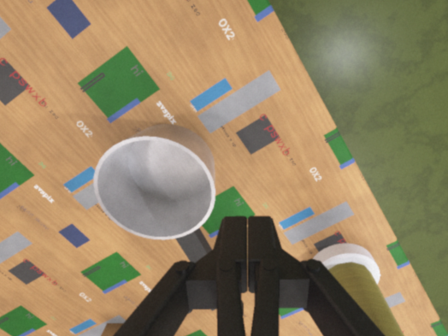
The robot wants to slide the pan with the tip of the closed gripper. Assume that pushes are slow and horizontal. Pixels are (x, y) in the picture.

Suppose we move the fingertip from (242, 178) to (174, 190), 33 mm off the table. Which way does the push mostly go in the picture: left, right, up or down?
left

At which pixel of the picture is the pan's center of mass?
(170, 184)

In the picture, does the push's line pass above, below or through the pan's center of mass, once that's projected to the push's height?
Through it

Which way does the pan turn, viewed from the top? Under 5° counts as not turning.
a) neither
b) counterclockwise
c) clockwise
a
